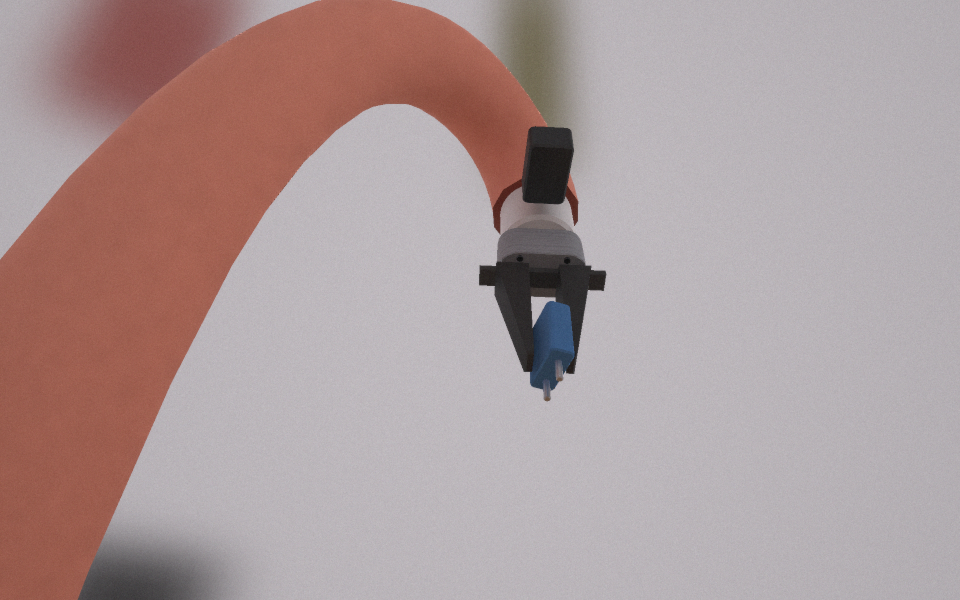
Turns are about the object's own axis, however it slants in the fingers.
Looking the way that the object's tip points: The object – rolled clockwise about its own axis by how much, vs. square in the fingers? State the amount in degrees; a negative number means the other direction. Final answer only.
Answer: -17

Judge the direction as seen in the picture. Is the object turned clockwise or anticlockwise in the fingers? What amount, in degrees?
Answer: 17° clockwise

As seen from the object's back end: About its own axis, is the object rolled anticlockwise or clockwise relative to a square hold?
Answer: anticlockwise

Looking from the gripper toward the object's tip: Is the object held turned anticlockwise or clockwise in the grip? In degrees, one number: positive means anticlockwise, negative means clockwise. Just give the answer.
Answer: 17
